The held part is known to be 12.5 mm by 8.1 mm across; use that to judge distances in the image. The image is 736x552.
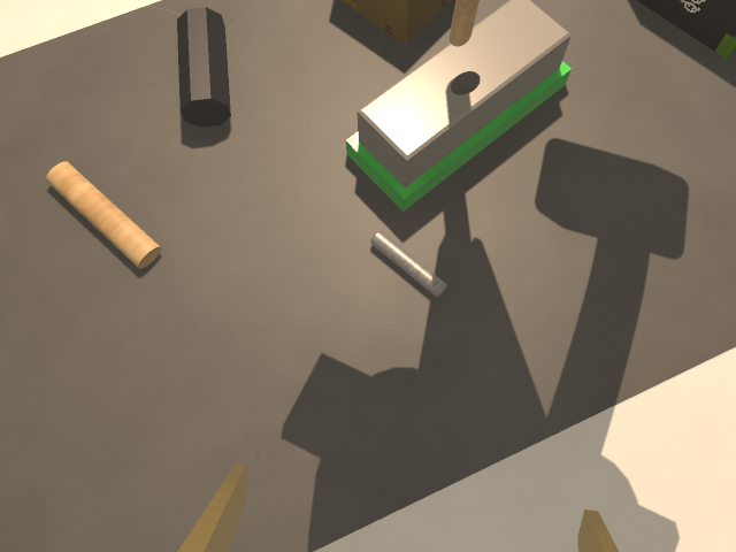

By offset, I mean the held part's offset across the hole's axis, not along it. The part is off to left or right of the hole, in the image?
Left
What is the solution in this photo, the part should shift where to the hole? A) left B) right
B
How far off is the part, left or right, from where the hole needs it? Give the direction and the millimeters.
5 mm left
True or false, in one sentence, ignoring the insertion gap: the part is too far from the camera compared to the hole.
True, it is too far from the camera.
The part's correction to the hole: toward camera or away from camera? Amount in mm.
Toward camera, 8 mm.
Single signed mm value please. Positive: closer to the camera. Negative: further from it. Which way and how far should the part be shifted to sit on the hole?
8
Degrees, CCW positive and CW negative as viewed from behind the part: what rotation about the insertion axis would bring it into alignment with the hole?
-23°
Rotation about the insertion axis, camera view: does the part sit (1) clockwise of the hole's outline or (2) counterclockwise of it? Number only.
2
